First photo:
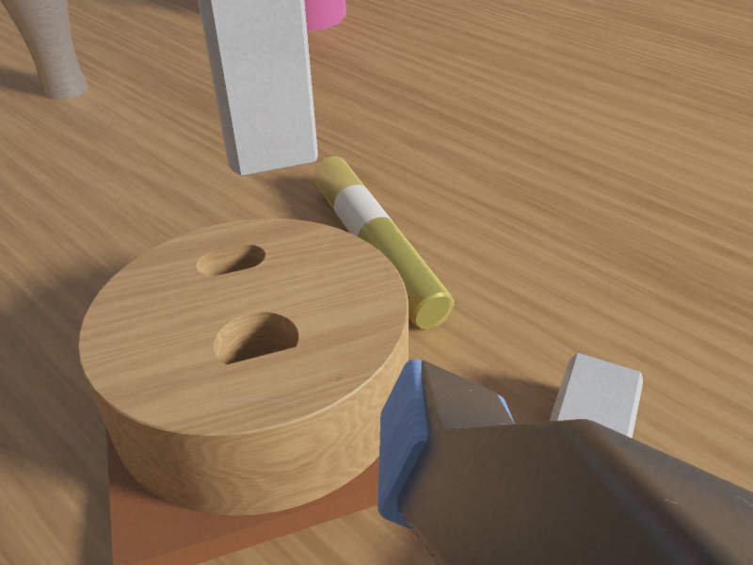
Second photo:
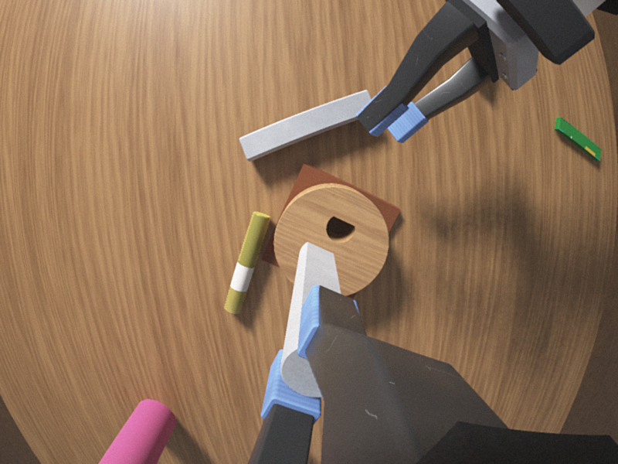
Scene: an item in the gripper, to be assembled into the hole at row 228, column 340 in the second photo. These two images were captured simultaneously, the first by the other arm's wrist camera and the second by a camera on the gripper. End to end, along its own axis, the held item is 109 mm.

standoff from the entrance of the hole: 40.7 mm
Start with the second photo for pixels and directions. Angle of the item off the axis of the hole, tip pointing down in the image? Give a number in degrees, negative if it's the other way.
0
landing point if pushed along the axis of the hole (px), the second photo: [316, 239]
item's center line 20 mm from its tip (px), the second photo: [316, 267]
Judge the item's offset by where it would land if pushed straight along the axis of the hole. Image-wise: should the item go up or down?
Up
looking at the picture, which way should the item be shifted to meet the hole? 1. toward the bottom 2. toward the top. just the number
2
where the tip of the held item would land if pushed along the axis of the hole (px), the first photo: [291, 293]
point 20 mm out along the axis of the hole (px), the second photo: [343, 235]
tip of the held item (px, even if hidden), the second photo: [316, 256]
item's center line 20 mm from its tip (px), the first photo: [261, 74]
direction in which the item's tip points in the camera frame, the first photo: [0.03, 0.78, 0.63]
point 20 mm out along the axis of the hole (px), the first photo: [244, 276]
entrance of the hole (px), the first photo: [256, 339]
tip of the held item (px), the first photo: [273, 158]
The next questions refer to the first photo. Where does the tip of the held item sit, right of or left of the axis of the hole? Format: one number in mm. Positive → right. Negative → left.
10.8
